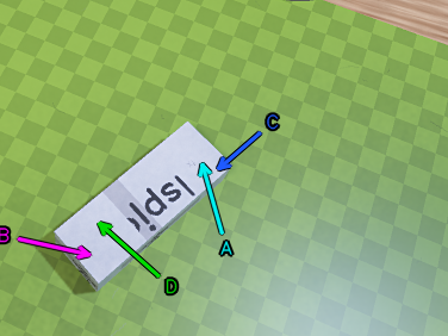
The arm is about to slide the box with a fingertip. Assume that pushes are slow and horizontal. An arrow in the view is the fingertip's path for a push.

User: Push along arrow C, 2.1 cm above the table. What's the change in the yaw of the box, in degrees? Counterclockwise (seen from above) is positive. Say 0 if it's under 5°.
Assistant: 0
